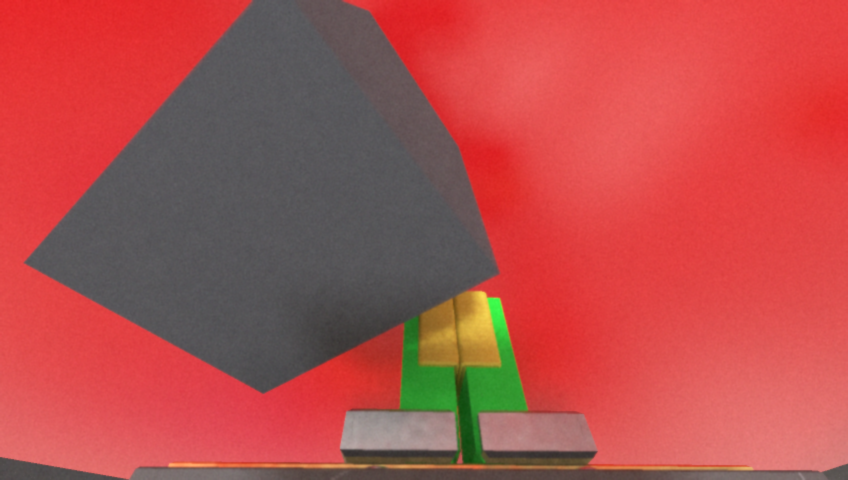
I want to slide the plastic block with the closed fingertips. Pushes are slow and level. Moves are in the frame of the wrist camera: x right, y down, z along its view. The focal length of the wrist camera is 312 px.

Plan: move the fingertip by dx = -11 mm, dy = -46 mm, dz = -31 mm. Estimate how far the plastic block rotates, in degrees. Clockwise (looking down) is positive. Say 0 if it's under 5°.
-44
